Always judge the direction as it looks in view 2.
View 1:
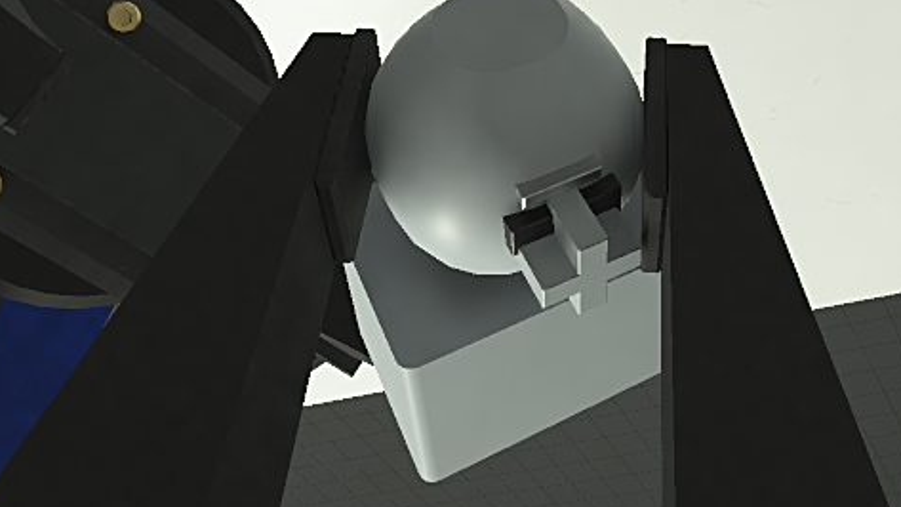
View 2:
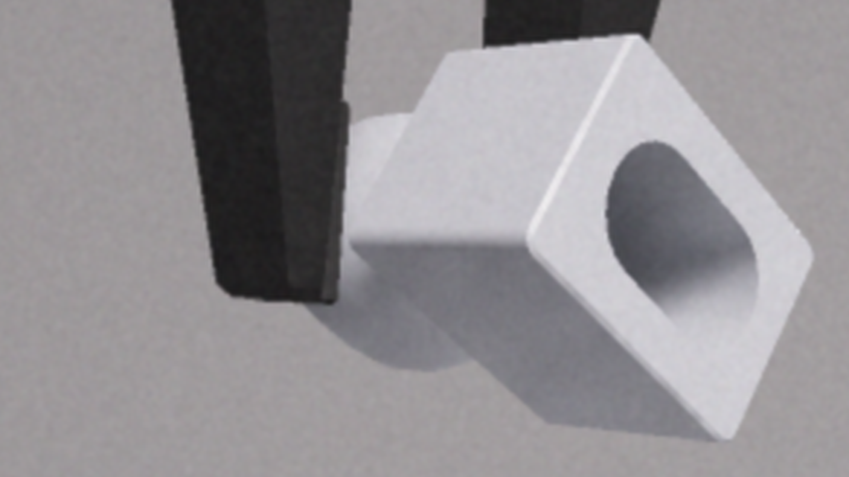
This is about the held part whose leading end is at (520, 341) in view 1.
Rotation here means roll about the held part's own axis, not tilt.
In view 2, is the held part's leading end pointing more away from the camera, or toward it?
toward

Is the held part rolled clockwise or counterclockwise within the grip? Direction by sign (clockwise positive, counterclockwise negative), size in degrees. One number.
30
